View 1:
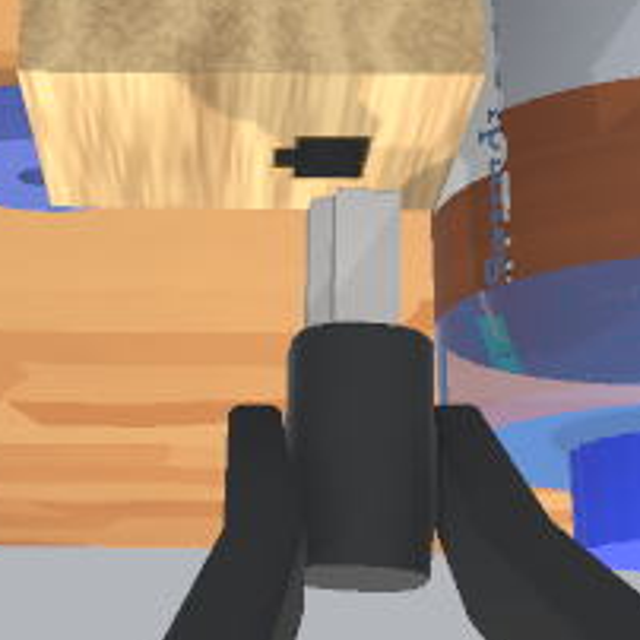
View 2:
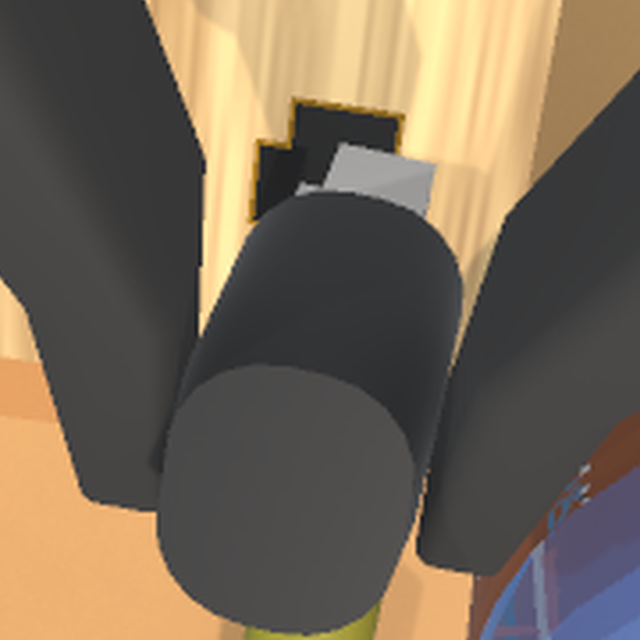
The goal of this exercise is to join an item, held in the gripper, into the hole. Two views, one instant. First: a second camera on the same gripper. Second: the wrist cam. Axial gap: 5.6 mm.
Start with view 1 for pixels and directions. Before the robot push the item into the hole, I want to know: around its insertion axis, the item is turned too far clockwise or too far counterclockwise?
Too far clockwise

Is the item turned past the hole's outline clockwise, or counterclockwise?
clockwise

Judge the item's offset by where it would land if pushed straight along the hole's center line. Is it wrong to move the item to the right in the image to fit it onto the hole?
Yes

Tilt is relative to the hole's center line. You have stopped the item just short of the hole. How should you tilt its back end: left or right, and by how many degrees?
Right, 2°

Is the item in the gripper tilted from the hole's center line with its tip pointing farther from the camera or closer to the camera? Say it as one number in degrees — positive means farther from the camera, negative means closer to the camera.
1

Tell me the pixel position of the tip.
[360, 207]

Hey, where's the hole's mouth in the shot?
[330, 158]

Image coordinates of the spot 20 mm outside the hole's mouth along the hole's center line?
[333, 339]

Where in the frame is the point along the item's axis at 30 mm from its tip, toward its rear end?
[358, 490]

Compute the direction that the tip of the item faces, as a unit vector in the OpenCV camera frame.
[0.06, -0.92, 0.38]

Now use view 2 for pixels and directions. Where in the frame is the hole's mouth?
[337, 194]

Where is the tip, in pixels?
[373, 233]

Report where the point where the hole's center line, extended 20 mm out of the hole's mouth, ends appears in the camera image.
[302, 316]

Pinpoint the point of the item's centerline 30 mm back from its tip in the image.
[307, 432]

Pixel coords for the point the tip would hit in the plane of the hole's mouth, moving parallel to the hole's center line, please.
[380, 201]

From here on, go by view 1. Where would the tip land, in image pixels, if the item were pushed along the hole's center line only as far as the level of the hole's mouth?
[359, 158]
